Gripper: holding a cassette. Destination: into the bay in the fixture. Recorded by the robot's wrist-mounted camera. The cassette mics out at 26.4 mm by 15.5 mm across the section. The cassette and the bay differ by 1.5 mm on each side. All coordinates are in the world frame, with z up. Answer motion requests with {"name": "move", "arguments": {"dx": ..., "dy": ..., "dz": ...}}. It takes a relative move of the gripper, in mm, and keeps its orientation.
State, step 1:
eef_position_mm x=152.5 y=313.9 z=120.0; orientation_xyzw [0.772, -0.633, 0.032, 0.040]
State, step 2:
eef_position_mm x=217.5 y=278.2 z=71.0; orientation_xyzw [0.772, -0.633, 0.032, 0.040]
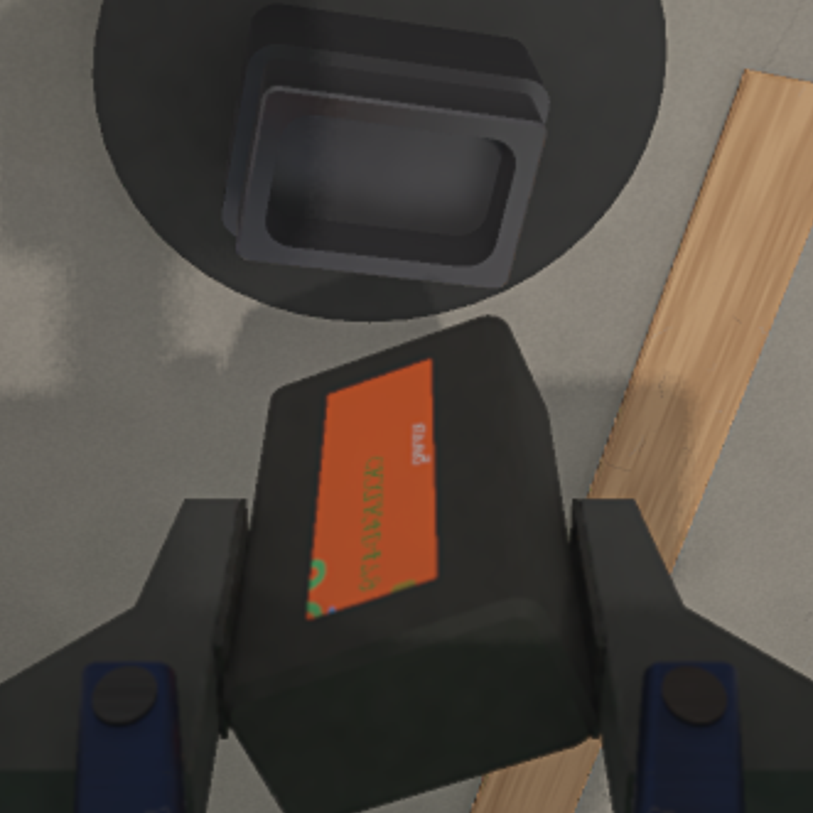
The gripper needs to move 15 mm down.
{"name": "move", "arguments": {"dx": 0.0, "dy": 0.0, "dz": -15.0}}
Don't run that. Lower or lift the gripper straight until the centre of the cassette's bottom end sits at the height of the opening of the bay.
{"name": "move", "arguments": {"dx": 0.0, "dy": 0.0, "dz": -28.2}}
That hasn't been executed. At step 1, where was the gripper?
x=152.5 y=313.9 z=120.0
